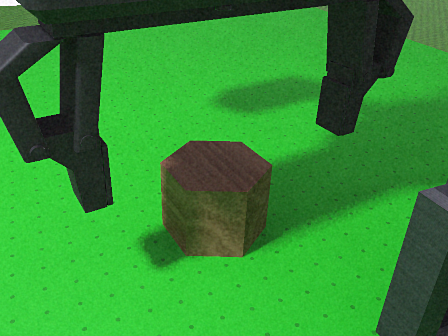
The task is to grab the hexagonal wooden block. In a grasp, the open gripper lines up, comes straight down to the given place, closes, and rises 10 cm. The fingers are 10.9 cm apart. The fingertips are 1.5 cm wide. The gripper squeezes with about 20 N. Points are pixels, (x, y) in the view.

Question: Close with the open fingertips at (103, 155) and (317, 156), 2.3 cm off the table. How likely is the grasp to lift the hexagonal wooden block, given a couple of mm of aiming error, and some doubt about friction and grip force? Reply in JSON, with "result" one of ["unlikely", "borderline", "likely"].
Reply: {"result": "borderline"}
